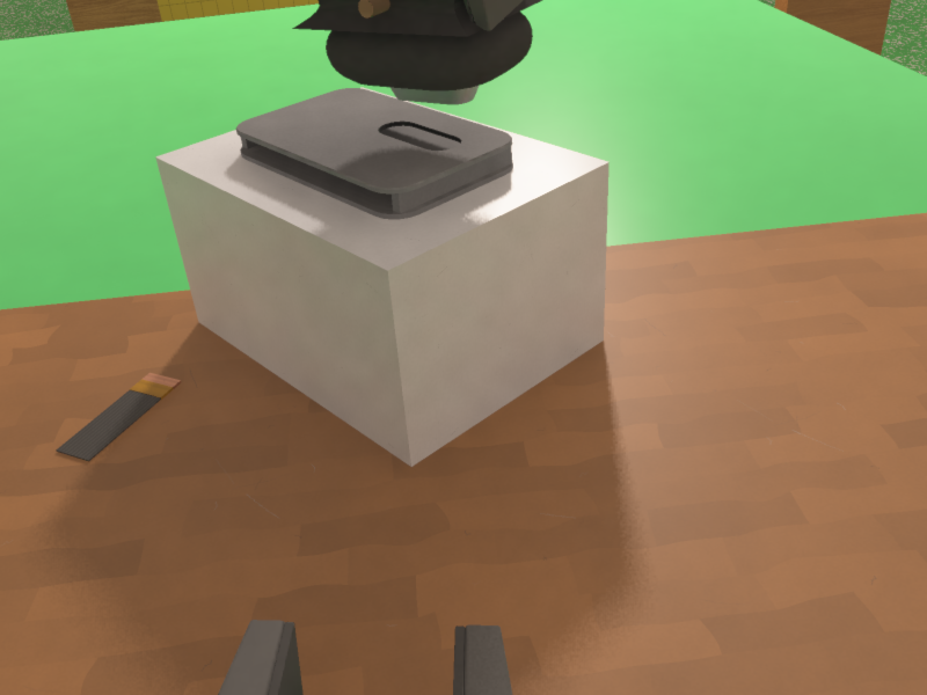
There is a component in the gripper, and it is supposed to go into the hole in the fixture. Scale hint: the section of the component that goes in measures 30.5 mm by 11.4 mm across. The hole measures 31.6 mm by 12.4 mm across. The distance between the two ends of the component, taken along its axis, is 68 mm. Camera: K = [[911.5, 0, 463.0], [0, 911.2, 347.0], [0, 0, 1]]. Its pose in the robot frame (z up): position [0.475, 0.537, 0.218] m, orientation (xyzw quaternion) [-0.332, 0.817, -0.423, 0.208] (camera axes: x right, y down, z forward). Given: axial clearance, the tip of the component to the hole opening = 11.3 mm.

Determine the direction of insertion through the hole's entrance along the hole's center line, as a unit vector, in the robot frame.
[0.00, 0.00, -1.00]
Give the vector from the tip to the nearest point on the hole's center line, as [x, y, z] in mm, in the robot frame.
[4.1, 3.9, 0.0]
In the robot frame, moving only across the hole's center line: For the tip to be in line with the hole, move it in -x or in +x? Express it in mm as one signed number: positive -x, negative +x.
-4
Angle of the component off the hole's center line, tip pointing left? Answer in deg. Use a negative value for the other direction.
-2
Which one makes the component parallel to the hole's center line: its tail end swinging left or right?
right
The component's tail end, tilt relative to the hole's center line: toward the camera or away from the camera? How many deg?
2° away
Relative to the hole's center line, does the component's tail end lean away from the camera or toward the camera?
away
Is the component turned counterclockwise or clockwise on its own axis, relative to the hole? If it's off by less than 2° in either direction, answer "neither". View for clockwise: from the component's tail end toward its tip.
counterclockwise
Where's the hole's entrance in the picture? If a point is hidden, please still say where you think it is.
(418, 135)
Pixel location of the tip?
(434, 97)
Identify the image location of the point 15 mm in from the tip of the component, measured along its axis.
(428, 45)
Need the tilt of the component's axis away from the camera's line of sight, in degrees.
74
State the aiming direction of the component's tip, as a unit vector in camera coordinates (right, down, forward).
[0.10, 0.85, 0.52]
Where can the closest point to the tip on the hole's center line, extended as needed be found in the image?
(415, 98)
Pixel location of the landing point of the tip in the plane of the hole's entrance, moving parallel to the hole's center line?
(437, 134)
